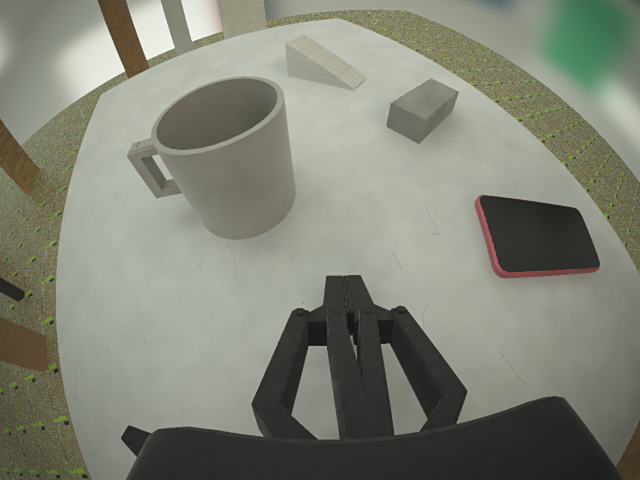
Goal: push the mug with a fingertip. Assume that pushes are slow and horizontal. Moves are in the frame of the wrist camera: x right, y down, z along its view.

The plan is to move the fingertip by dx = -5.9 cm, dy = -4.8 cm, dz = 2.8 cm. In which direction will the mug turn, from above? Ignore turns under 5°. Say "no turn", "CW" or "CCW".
no turn

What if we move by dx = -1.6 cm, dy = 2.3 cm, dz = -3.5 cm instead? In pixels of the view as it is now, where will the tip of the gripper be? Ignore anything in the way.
(314, 345)
